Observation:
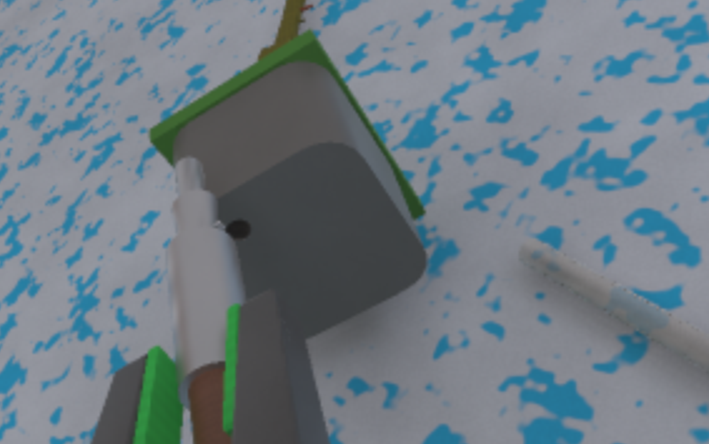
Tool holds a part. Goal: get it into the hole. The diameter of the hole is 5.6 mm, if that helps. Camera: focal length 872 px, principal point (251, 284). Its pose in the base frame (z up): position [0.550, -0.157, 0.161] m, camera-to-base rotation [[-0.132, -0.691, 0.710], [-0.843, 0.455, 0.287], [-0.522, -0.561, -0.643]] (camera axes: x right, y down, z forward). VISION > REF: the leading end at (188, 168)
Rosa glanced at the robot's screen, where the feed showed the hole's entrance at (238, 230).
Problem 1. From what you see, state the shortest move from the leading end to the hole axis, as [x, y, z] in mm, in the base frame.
[0.0, 1.1, -20.0]
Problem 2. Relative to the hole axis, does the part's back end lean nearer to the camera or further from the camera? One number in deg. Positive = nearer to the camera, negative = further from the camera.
1
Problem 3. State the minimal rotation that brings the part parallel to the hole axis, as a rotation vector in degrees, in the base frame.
[0, -1, -1]
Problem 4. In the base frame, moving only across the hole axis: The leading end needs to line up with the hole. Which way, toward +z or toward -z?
-z
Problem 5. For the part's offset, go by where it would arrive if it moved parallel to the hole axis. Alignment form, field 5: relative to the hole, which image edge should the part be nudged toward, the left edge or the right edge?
Right edge
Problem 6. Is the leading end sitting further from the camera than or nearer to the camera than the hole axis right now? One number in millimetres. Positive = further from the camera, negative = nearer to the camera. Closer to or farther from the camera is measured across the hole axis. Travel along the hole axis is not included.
-18
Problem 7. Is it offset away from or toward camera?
Toward
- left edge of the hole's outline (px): (225, 232)
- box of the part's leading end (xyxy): [175, 156, 202, 179]
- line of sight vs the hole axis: 41°
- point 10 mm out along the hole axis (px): (244, 262)
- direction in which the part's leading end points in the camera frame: [-0.14, -0.67, 0.73]
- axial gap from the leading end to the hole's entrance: 1 mm
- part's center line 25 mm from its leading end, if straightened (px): (200, 253)
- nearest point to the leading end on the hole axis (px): (238, 232)
